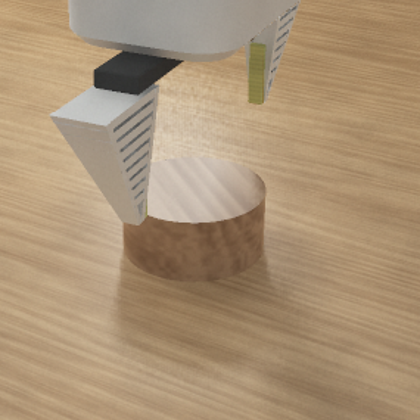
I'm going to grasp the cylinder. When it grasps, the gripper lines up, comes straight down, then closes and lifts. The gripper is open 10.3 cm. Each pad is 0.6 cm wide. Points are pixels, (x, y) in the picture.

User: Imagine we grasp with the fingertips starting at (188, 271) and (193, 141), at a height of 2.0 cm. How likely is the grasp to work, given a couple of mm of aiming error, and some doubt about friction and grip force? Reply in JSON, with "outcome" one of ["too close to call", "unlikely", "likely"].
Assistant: {"outcome": "likely"}
